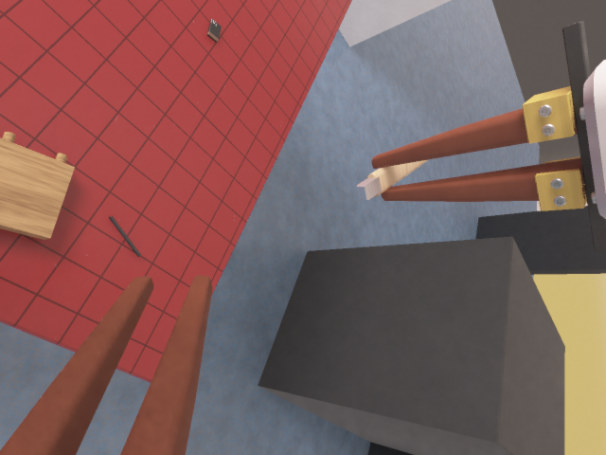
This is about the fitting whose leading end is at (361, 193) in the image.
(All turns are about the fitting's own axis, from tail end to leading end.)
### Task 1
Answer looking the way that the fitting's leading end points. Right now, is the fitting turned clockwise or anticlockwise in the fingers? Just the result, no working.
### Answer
Anticlockwise

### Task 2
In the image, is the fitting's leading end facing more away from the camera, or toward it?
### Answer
Toward

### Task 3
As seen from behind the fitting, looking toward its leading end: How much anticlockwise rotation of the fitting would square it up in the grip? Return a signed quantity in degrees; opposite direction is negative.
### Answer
-8
